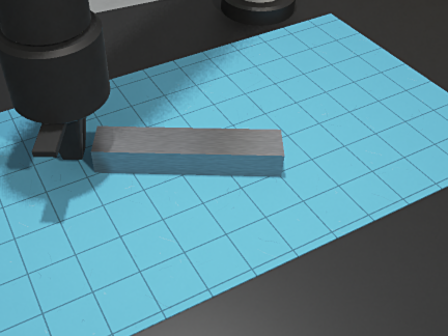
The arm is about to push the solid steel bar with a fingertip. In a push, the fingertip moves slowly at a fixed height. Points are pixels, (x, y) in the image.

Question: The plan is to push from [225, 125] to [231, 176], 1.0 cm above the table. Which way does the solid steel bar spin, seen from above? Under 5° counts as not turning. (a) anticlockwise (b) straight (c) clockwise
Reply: c
